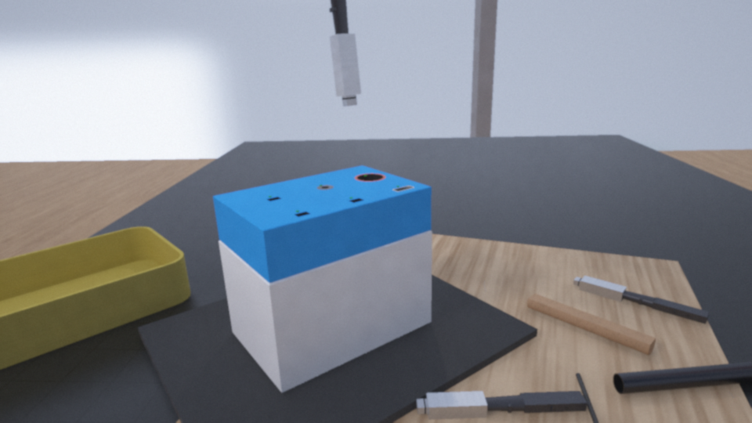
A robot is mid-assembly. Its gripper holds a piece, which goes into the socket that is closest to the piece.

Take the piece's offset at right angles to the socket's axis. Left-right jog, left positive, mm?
-1 mm

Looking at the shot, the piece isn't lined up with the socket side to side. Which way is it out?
Left

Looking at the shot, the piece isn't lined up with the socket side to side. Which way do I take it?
Right

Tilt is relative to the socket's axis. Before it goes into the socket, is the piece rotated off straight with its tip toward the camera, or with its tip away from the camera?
It's rotated with its tip toward the camera.

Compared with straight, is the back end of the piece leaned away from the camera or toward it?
Away from the camera

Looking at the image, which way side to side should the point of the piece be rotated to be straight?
Left

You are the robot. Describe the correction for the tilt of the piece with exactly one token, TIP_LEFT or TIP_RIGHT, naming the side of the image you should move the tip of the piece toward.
TIP_LEFT
